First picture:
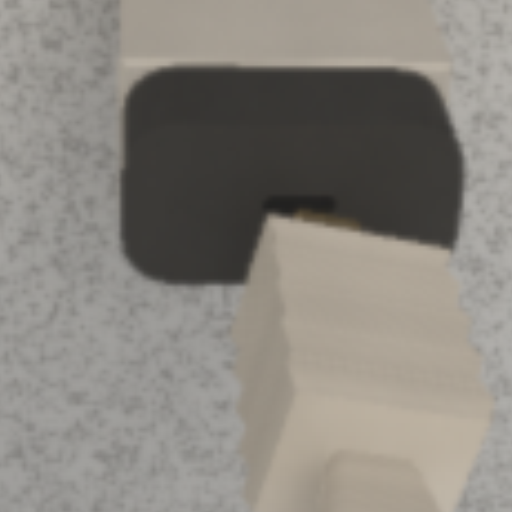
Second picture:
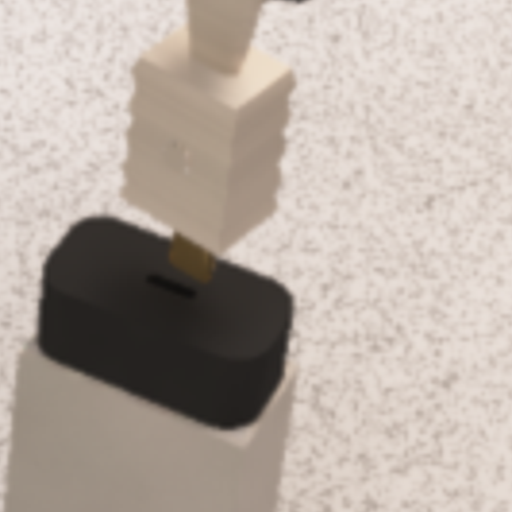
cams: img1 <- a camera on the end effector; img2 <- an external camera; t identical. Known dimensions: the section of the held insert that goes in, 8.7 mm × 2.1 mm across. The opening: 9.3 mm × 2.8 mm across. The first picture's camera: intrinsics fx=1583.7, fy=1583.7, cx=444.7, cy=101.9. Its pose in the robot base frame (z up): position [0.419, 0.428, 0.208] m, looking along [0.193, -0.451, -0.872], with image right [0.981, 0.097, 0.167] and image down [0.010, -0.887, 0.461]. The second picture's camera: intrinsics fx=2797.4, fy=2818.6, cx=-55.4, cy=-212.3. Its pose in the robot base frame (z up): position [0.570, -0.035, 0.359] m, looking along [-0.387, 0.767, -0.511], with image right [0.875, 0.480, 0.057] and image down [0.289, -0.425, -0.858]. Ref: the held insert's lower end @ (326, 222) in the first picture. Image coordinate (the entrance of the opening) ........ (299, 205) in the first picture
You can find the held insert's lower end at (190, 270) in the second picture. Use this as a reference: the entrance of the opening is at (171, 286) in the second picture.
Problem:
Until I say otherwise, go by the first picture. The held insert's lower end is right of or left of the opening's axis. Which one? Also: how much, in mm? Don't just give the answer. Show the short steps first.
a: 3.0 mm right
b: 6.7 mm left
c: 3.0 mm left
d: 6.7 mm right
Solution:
Tip at (326, 222), opening at (299, 205)
Gap along the axis ≈ 4.7 mm
Pushed straight in, it lands at (323, 203)
Its miss has a component of 23.4 px right
Scale that way ≈ 7.92 px/mm
Offset = 23.4 / 7.92 = 3.0 mm
So: a

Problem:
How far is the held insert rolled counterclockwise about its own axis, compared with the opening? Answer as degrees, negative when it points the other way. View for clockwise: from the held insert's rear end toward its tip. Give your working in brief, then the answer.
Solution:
Across its tip, its midline runs from (295, 216) to (357, 228)
Matched to the opening, that would run from (294, 222) to (359, 222)
So it's rolled about 13° clockwise
So: -13

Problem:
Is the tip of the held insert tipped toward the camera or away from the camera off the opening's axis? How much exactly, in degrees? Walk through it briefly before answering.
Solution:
If it were straight, the held insert would be seen about 32° from end-on
It's seen about 33° from end-on
Its rear end leans 33 - 32 = 1° away from the camera, so its tip points toward the camera
So: 1 deg toward
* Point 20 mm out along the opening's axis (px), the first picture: (314, 295)
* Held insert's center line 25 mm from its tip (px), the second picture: (203, 157)
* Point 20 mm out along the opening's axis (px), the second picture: (182, 196)
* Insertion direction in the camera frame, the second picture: [-0.06, 0.86, 0.51]
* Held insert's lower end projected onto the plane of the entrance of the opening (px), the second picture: (187, 291)

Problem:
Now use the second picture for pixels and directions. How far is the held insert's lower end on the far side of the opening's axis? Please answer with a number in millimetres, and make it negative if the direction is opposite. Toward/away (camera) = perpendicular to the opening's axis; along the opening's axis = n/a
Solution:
-0.7
